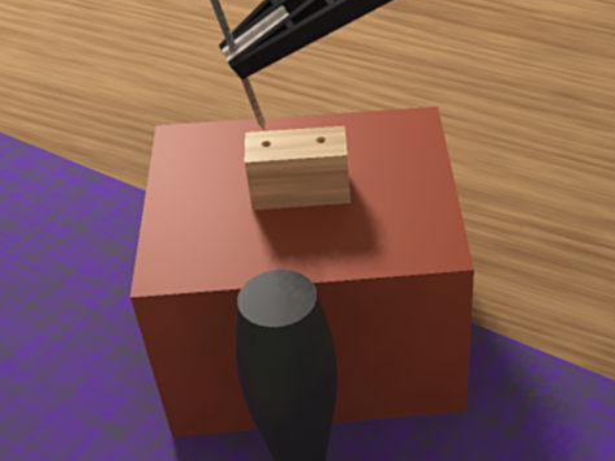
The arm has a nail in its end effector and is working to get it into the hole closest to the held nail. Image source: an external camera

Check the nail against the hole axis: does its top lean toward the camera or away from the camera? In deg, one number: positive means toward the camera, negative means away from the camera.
+7
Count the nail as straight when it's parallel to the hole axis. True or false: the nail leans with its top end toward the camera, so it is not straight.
True
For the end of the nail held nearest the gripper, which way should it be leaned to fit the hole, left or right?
right
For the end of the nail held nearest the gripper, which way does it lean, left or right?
left
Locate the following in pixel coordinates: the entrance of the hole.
[266, 143]
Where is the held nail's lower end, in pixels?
[264, 130]
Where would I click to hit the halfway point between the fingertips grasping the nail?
[230, 62]
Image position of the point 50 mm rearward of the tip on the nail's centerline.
[229, 38]
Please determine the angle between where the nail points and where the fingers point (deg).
73°
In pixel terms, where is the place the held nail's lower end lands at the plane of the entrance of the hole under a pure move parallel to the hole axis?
[266, 144]
